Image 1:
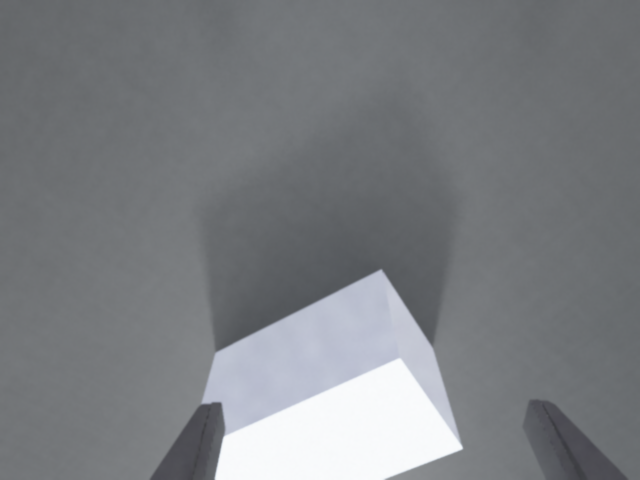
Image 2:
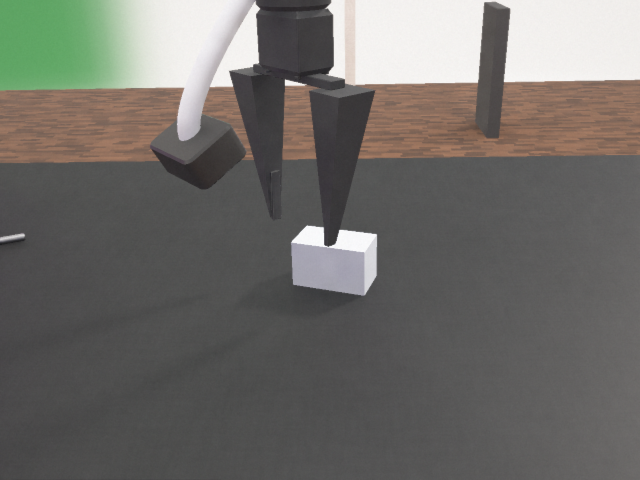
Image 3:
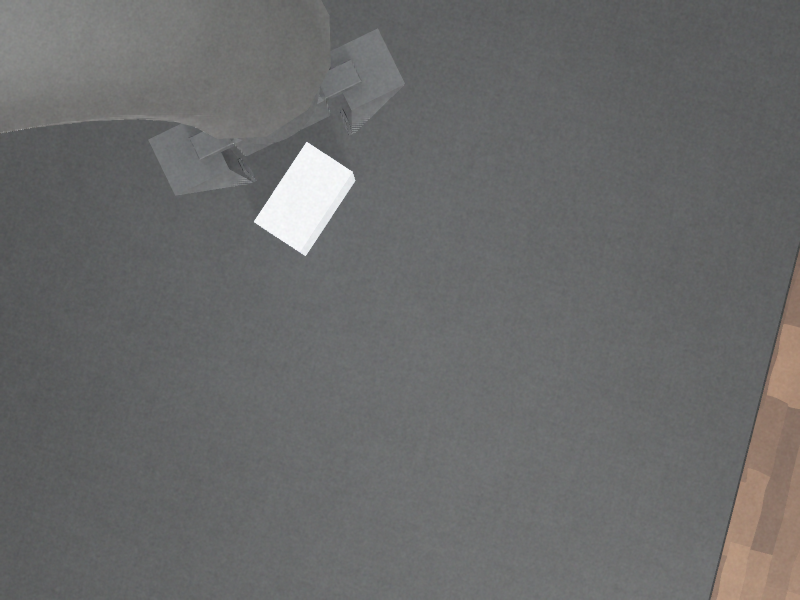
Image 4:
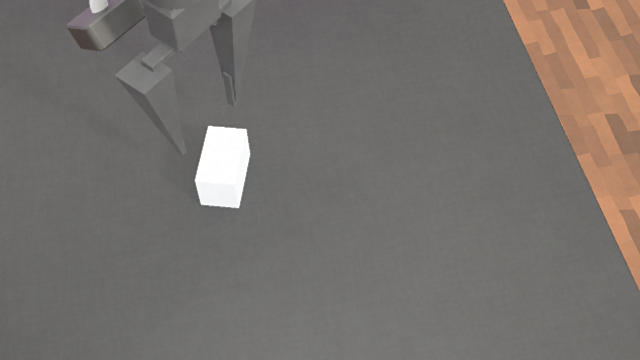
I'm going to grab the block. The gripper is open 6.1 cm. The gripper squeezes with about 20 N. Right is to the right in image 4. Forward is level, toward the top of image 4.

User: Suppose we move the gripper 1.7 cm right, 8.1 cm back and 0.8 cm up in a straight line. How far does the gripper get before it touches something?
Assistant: All the way
